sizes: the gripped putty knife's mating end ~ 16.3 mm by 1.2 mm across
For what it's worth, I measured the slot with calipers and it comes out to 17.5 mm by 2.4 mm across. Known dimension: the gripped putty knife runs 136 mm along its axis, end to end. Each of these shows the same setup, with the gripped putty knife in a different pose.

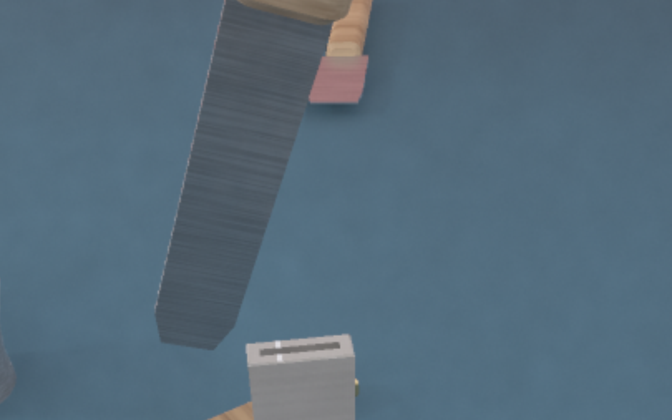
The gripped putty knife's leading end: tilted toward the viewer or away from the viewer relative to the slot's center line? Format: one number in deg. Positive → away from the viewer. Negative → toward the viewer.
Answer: 10
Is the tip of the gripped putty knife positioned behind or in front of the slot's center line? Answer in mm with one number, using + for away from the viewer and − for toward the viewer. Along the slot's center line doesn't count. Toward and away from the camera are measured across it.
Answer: -3.3
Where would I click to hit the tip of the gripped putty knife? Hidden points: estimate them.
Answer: x=187, y=345

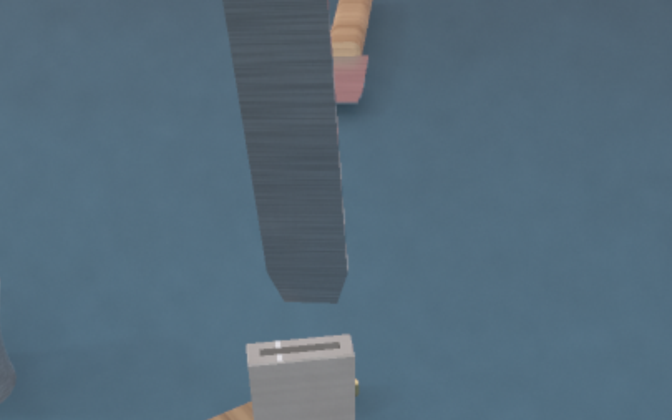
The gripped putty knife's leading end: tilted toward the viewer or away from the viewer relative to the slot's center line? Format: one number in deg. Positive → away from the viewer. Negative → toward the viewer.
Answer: 7
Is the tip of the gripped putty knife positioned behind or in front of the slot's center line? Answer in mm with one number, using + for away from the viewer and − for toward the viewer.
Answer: 0.0
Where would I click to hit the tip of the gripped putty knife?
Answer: x=310, y=301

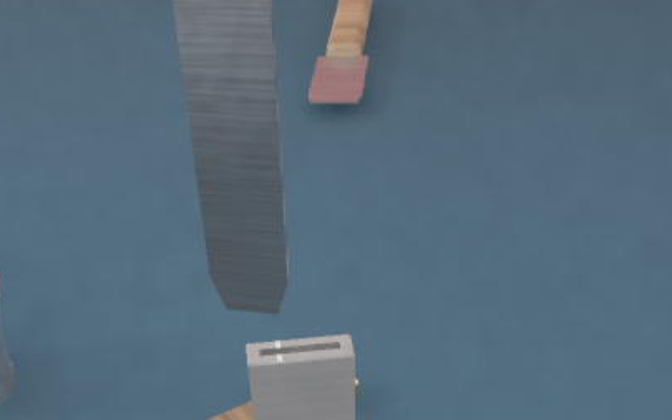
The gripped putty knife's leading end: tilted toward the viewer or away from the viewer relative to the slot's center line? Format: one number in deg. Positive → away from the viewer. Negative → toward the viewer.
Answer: 0
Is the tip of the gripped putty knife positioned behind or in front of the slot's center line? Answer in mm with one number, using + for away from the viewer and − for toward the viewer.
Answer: -0.1
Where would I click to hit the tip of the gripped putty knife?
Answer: x=252, y=311
